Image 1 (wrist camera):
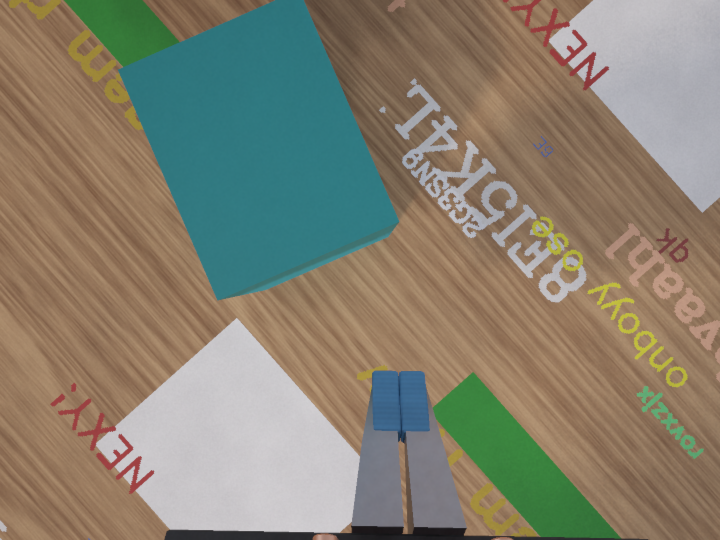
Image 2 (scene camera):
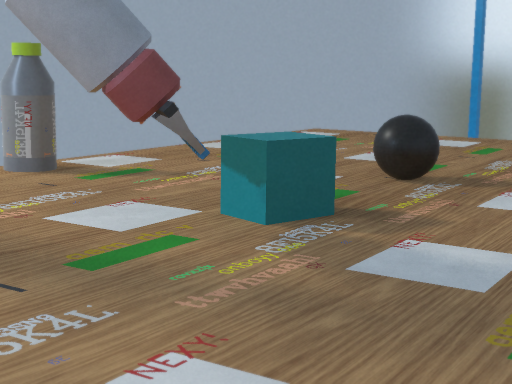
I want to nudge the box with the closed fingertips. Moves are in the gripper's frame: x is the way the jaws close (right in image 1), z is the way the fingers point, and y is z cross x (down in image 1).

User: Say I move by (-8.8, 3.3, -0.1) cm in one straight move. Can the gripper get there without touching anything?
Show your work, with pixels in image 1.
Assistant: Path of the gripper's tip: (397, 377) to (135, 431)
Height above the table: 5.1 cm to 3.0 cm
Nothing is in the way.
Answer: Yes

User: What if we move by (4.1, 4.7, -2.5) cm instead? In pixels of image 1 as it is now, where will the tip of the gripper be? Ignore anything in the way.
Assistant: (520, 528)

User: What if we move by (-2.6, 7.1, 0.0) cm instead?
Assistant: (322, 477)

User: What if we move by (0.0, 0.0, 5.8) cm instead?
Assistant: (391, 249)

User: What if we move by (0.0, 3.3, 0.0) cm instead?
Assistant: (392, 431)

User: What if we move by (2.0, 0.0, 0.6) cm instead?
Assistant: (462, 360)

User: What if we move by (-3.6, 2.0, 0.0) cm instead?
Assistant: (282, 410)

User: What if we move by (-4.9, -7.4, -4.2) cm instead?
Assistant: (25, 315)
